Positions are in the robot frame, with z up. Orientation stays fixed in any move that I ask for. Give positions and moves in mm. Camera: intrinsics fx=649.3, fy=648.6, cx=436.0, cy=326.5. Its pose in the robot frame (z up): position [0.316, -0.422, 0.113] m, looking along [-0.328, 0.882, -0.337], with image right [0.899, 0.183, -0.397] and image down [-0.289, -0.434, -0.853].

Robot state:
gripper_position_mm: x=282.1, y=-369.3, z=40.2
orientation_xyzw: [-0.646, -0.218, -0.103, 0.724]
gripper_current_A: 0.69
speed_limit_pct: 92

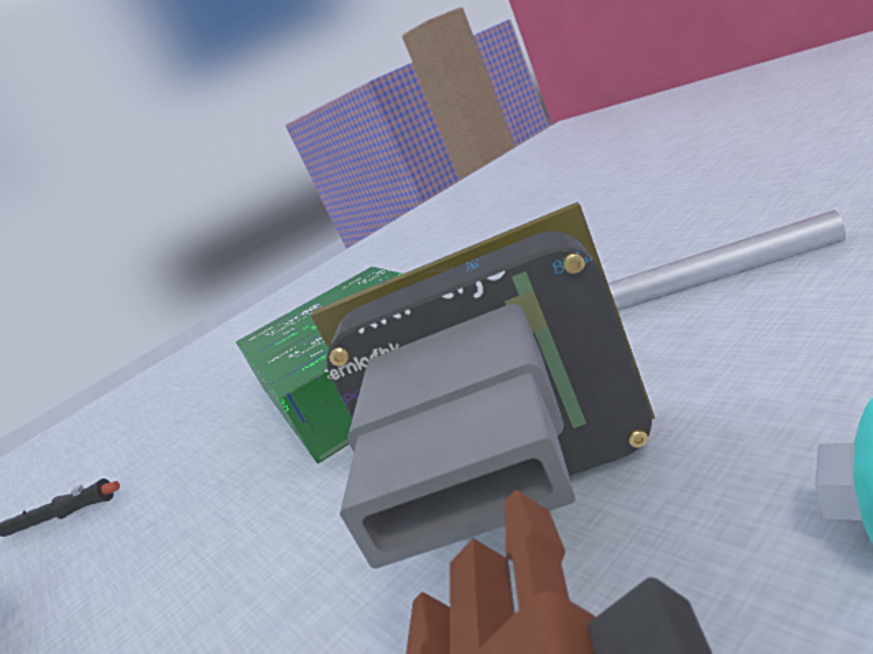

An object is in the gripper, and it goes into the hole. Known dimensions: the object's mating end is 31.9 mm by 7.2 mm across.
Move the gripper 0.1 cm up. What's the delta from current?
x=0.0, y=0.0, z=1.0
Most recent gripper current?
0.69 A
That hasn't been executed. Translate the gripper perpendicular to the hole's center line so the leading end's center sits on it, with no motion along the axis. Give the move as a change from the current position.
x=-1.3, y=-0.2, z=6.0
